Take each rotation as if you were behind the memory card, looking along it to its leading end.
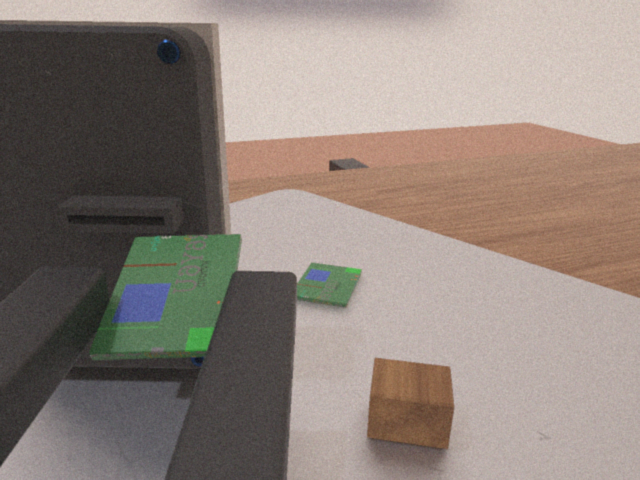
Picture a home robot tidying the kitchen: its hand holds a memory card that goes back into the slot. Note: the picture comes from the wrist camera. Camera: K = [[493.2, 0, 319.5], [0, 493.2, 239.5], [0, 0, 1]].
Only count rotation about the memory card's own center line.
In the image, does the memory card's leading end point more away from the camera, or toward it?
away
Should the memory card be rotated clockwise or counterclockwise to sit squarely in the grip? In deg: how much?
clockwise, 4°
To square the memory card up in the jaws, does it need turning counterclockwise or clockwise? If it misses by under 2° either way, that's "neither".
clockwise
